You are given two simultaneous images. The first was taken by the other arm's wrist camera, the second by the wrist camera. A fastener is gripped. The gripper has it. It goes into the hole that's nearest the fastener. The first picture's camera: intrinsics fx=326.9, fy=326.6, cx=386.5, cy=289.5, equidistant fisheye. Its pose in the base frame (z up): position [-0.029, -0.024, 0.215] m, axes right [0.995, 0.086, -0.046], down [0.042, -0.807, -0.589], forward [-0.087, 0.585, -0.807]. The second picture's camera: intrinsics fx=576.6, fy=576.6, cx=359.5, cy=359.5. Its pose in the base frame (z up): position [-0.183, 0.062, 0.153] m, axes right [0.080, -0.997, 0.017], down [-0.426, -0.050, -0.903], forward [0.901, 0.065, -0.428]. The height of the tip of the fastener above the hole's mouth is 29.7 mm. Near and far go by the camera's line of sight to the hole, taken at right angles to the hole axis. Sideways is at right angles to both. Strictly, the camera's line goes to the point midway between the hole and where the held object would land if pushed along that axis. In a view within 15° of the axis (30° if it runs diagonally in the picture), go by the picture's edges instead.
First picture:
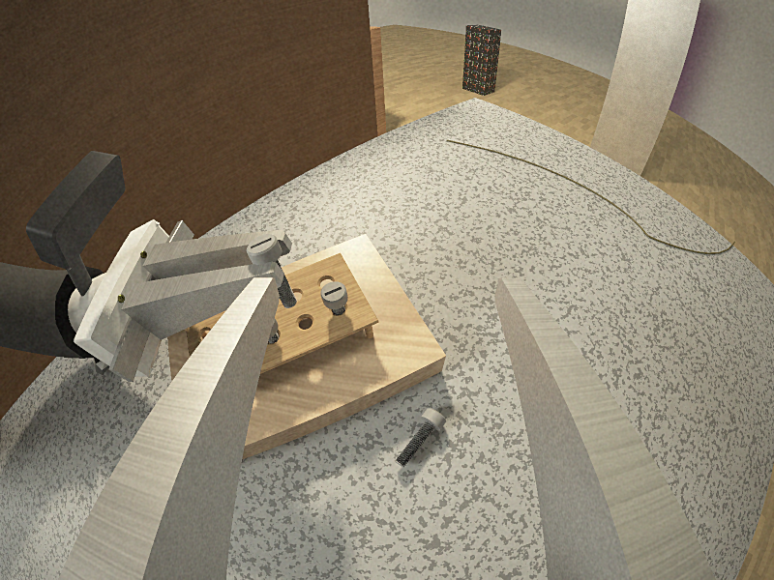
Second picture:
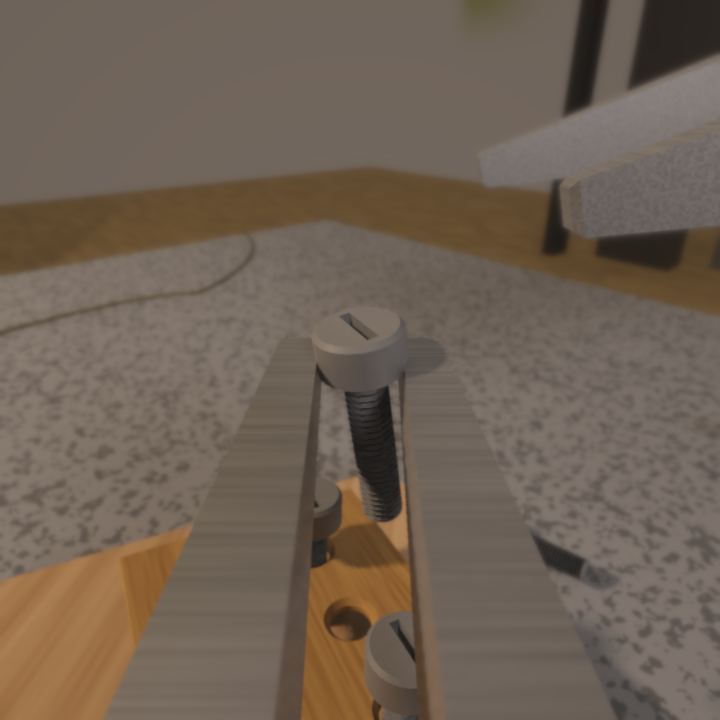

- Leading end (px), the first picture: [290, 303]
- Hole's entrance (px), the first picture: [304, 322]
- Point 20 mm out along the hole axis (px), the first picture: [295, 303]
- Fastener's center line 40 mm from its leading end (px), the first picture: [261, 243]
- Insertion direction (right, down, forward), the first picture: [0.05, 0.59, 0.81]
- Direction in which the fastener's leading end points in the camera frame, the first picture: [0.14, 0.69, 0.71]
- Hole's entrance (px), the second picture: [350, 618]
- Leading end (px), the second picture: [383, 508]
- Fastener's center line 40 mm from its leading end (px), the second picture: [358, 327]
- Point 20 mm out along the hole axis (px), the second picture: [351, 547]
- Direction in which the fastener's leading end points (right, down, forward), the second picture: [0.12, 0.85, 0.51]
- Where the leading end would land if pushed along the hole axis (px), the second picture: [378, 616]
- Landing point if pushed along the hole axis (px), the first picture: [304, 330]
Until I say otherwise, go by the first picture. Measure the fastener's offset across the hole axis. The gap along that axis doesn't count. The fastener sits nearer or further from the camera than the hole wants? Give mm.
Nearer, 5.3 mm.
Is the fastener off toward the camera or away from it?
toward
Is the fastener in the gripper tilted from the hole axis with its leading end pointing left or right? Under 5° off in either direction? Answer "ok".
ok
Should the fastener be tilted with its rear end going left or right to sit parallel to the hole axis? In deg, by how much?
Right, 0.6°
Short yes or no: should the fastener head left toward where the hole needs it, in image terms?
No
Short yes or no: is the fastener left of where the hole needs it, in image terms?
Yes
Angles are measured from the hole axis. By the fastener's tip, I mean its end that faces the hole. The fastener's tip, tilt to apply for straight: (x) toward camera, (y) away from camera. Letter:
y
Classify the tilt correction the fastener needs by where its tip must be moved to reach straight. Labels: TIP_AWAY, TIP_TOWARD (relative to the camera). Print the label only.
TIP_AWAY
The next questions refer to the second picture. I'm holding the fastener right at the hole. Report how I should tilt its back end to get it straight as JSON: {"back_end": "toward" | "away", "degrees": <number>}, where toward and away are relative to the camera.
{"back_end": "away", "degrees": 5.7}
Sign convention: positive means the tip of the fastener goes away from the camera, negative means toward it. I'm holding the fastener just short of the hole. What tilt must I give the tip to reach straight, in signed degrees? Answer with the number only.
-5.7
